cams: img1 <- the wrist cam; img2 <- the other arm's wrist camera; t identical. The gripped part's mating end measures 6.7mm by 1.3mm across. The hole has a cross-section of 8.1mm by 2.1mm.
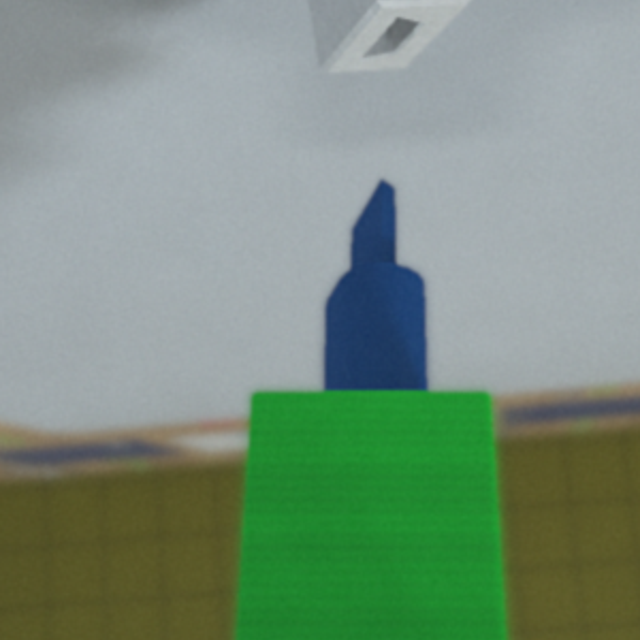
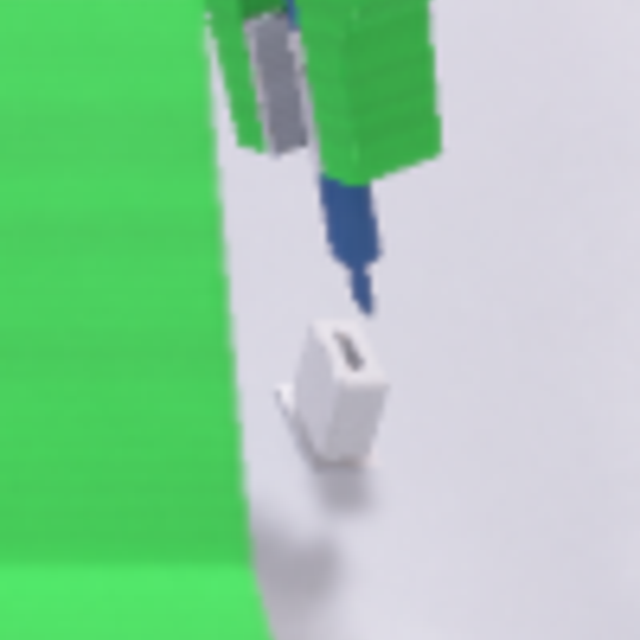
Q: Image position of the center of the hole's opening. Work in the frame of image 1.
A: (393, 40)
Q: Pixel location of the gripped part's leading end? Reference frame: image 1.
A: (374, 205)
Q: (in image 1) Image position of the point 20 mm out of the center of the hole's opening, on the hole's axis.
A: (443, 325)
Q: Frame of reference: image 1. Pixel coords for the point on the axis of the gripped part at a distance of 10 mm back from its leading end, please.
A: (374, 329)
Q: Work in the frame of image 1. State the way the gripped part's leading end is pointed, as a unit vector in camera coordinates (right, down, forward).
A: [0.00, -0.83, 0.56]
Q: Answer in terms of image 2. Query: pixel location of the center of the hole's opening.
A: (350, 350)
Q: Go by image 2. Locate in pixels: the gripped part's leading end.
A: (365, 308)
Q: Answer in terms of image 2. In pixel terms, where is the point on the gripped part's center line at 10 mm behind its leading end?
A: (352, 235)
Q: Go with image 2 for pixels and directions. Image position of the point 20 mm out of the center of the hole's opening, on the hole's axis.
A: (384, 227)
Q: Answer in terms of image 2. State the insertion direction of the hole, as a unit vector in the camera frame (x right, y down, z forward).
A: [-0.13, 0.86, 0.49]
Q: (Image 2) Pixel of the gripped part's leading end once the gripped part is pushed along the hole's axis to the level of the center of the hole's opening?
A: (347, 372)
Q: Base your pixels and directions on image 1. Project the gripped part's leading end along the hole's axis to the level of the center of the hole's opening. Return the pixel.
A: (350, 62)
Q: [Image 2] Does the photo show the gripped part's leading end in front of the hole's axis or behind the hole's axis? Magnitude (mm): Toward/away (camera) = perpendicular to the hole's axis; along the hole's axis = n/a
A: 4.6 mm in front
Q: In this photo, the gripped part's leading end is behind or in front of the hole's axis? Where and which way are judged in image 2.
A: In front
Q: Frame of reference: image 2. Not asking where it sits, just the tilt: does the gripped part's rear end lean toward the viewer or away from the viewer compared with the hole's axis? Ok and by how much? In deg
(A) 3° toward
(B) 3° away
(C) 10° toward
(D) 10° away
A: D
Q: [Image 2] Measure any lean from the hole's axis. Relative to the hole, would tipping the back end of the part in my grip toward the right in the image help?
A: Yes
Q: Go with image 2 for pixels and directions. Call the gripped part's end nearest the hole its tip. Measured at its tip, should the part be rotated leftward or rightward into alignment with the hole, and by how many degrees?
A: Leftward, 23°
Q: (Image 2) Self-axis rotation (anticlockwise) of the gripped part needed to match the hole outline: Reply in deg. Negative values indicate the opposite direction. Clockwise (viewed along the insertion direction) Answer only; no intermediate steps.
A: 3
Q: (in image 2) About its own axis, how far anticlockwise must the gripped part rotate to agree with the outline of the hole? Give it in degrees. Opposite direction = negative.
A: 3
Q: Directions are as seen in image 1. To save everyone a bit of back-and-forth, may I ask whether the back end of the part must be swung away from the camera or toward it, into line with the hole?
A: Away
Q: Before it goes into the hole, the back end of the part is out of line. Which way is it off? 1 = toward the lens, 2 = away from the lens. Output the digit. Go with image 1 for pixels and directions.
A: 1
